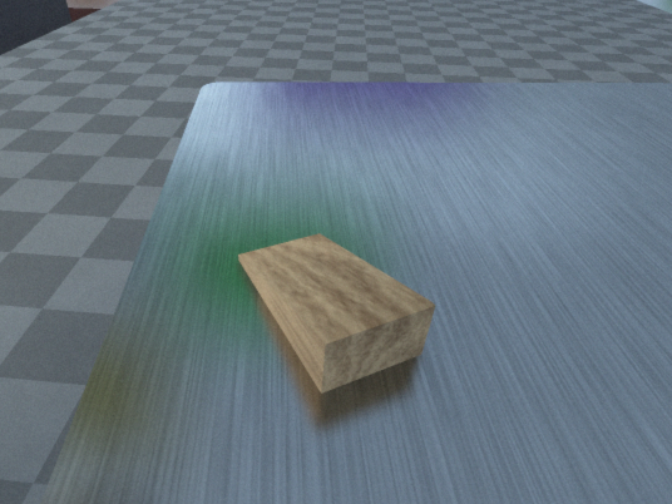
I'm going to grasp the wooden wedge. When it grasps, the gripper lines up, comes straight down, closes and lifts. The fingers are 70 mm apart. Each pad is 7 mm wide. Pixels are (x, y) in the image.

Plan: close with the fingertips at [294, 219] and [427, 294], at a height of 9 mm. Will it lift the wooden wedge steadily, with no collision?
No.
